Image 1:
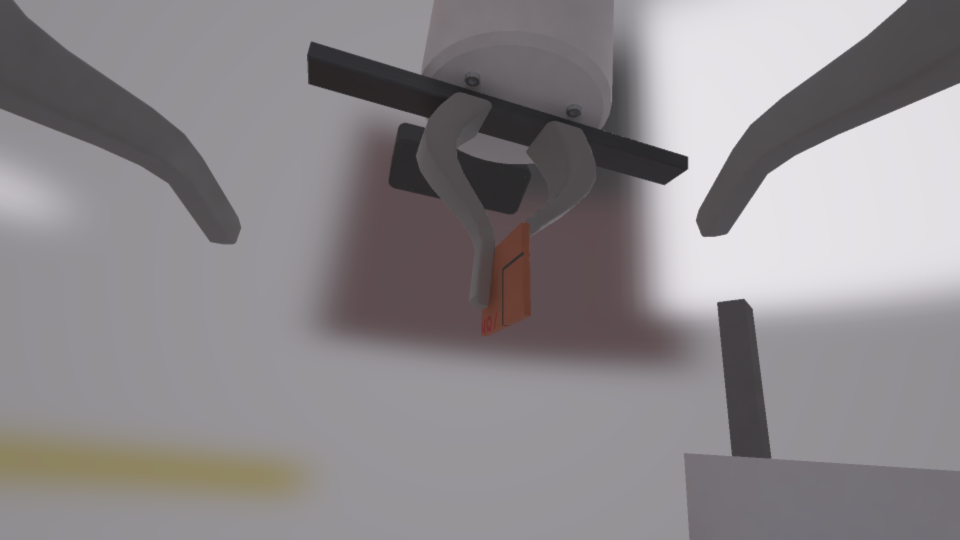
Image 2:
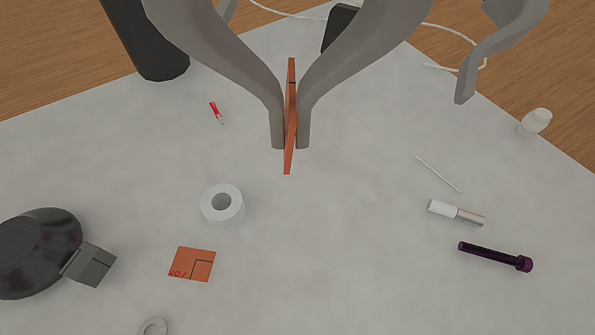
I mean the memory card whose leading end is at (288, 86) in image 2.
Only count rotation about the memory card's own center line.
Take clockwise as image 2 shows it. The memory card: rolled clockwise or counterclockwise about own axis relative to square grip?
clockwise
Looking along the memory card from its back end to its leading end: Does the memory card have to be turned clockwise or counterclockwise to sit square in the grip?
counterclockwise
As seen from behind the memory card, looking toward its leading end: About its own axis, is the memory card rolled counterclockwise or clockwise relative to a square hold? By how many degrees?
clockwise, 6°
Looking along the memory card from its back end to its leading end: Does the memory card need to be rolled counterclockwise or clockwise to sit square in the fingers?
counterclockwise
